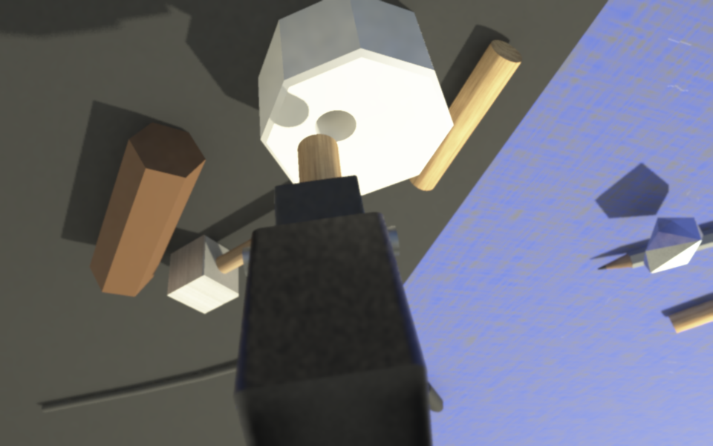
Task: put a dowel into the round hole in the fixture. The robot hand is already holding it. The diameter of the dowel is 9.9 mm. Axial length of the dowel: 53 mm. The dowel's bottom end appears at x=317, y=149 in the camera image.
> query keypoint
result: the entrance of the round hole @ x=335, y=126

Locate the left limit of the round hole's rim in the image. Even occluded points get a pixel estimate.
x=314, y=129
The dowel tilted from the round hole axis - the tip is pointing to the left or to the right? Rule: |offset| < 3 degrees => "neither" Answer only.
neither
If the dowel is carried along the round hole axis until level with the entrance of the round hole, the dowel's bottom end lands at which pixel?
x=314, y=124
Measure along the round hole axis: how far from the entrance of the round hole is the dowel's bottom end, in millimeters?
8.8 mm
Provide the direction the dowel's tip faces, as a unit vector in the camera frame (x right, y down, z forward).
[-0.10, -0.78, 0.62]
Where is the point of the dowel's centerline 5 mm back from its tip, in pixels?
x=319, y=164
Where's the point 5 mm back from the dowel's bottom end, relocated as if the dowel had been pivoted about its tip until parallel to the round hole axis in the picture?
x=319, y=164
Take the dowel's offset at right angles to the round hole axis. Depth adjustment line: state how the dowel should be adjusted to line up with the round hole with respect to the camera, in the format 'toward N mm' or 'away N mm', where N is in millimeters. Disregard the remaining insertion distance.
away 1.5 mm
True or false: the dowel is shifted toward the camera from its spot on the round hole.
True
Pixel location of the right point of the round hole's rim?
x=356, y=123
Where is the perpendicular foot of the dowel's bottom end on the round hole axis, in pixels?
x=339, y=150
